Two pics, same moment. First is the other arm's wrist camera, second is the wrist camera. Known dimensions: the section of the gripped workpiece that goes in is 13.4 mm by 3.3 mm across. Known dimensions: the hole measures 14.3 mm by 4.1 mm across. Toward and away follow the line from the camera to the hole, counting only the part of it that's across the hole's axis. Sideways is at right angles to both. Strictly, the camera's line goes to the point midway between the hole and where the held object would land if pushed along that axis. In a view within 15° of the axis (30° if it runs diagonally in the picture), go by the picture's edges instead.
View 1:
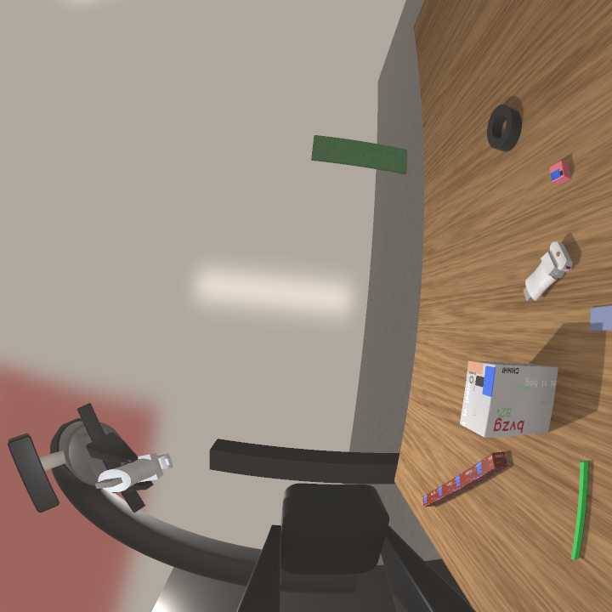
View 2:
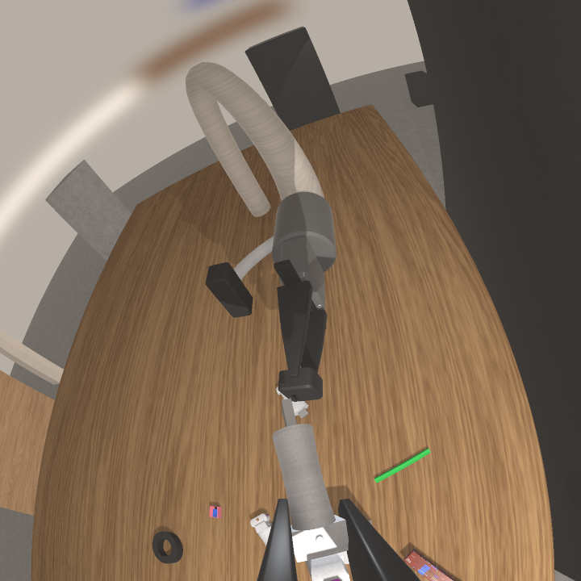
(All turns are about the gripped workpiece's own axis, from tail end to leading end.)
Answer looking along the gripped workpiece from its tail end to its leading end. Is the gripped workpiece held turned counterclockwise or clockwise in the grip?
Counterclockwise
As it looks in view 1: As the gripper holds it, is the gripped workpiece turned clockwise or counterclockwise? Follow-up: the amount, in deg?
4.1° clockwise
